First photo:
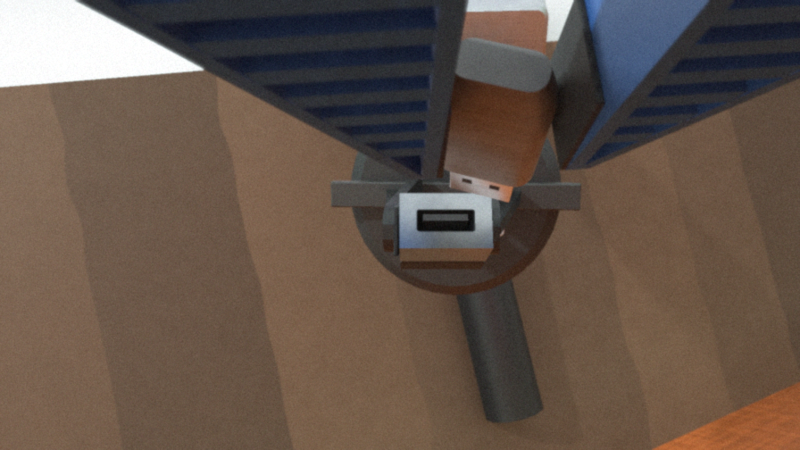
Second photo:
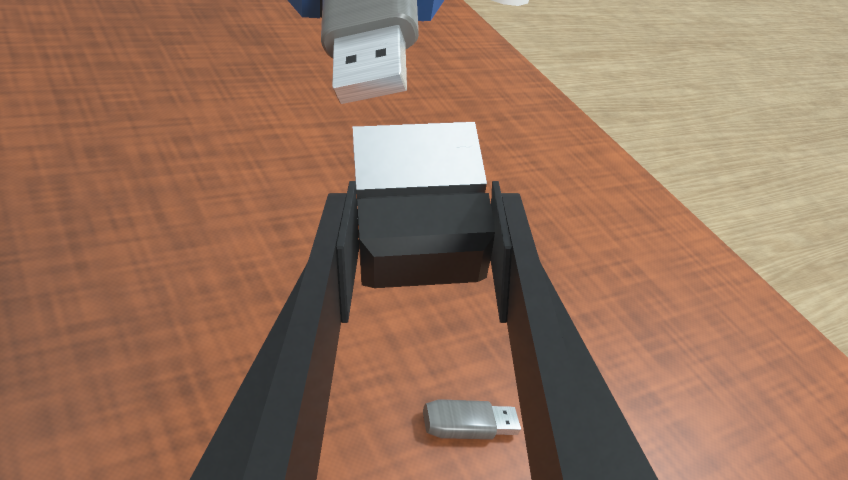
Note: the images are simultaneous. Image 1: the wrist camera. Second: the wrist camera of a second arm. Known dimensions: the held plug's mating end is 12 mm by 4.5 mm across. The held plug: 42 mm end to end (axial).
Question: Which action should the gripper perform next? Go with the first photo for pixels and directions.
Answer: Swing the held plug's tail end 4° right, pivoting on its tip. Roll it 17° counterclockwise, as seen from its tail end. Shift the held plug 5 mm left and 6 mm toward the camera. Then guide it straight in.
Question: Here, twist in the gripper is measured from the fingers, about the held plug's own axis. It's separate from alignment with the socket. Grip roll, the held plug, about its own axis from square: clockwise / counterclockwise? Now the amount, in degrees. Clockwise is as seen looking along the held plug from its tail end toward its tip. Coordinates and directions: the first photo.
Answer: clockwise, 21°
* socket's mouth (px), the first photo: [445, 220]
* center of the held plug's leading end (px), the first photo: [481, 185]
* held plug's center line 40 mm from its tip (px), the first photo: [499, 71]
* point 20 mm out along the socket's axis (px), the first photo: [452, 189]
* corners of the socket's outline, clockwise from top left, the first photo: [416, 209], [474, 209], [475, 231], [416, 231]
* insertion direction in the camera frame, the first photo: [0.01, 0.27, 0.96]
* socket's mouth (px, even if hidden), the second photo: [412, 150]
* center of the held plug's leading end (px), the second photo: [369, 89]
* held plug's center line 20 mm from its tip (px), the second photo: [369, 9]
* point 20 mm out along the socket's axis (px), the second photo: [402, 69]
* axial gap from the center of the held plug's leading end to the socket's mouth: 10 mm
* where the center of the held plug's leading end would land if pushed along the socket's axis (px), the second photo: [373, 133]
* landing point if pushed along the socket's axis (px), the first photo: [475, 201]
